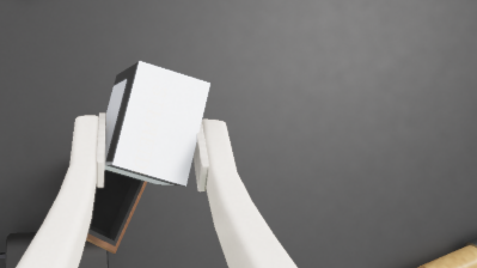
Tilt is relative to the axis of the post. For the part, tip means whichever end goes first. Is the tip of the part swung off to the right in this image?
No.
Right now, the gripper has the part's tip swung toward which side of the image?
Left
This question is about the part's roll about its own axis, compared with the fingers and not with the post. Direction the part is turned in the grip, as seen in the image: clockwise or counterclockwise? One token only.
clockwise
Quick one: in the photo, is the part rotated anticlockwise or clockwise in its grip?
It's rotated clockwise in its grip.
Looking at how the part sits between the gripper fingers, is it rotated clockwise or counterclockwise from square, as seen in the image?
Clockwise
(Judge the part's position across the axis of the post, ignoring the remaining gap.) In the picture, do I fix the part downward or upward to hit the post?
Fix it downward in the picture.
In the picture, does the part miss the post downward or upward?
It misses upward in the picture.
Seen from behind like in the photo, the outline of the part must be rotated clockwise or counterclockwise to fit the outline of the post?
clockwise
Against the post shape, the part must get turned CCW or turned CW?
CW
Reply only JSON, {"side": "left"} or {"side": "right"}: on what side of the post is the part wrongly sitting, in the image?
{"side": "right"}
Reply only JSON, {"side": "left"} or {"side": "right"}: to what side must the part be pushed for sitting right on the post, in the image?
{"side": "left"}
